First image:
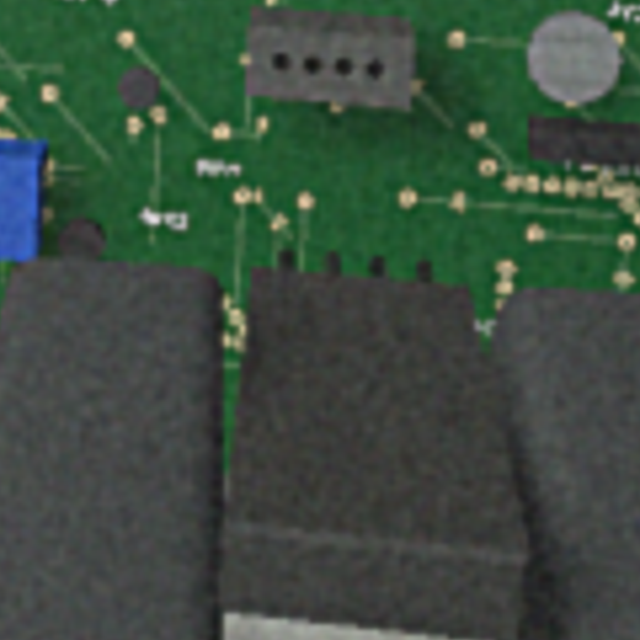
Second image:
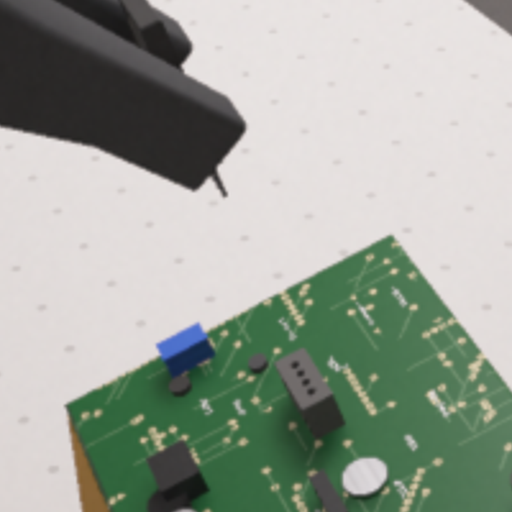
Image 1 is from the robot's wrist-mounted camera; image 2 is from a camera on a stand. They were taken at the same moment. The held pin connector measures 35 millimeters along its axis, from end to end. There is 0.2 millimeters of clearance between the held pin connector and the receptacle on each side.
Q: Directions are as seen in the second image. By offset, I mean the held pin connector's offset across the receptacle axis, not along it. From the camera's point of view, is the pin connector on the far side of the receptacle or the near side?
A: The near side
